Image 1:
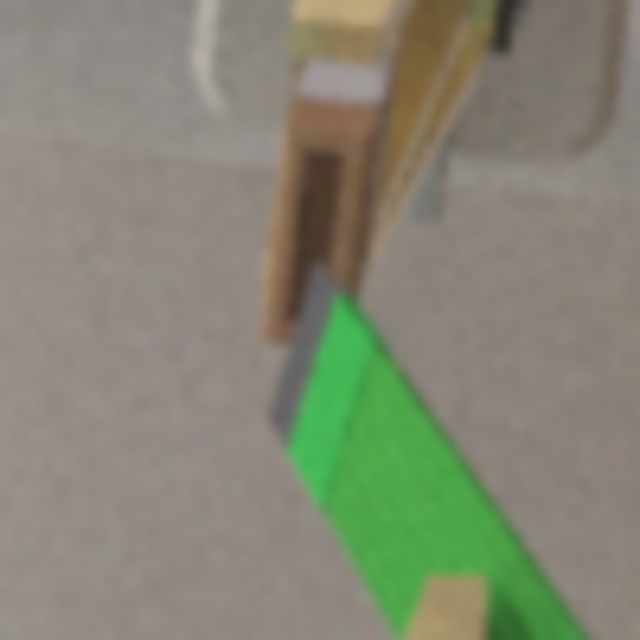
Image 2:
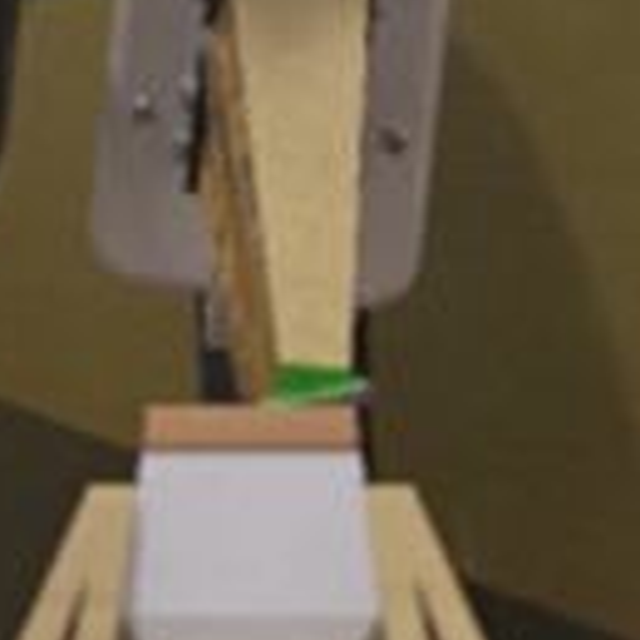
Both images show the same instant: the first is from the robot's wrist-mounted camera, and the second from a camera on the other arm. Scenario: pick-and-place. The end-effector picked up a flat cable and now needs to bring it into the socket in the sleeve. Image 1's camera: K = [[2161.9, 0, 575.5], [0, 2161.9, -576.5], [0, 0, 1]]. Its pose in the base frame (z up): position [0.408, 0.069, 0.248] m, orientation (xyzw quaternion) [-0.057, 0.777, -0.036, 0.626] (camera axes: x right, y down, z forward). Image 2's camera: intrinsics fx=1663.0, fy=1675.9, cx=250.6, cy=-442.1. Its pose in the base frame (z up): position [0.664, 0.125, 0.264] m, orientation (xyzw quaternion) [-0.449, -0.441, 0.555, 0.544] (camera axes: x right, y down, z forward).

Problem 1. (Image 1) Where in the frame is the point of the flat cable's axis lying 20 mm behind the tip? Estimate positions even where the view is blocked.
[419, 530]

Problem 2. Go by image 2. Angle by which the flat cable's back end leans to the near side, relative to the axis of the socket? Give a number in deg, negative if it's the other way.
-25.3

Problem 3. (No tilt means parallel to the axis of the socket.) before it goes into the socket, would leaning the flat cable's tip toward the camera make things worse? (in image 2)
yes

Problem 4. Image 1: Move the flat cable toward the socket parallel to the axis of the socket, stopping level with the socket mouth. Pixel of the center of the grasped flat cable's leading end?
[310, 304]

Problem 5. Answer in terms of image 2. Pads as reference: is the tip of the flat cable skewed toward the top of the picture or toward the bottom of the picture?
Up

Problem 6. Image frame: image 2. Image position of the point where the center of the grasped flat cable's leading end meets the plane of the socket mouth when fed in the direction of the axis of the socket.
[310, 447]

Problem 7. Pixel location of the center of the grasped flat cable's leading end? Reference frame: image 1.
[299, 340]

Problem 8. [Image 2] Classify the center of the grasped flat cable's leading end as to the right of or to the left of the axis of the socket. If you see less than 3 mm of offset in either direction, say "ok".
Right

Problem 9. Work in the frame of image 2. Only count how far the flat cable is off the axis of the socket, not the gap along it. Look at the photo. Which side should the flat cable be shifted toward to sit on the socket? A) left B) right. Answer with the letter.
A

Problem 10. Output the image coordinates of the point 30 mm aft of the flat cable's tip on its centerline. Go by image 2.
[311, 397]

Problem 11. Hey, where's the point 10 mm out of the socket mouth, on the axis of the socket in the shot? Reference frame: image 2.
[251, 373]

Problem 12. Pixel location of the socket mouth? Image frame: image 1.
[315, 238]

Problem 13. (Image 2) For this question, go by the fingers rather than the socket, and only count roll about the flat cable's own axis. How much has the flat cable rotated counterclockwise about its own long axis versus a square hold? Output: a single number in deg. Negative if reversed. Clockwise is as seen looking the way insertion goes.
-19.2

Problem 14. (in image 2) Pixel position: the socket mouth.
[251, 445]

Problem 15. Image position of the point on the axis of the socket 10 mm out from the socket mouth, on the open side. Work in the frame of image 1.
[295, 307]

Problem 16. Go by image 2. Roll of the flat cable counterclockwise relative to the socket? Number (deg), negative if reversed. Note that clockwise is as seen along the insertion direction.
-11.5

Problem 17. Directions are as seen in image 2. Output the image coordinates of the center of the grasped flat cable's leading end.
[308, 408]
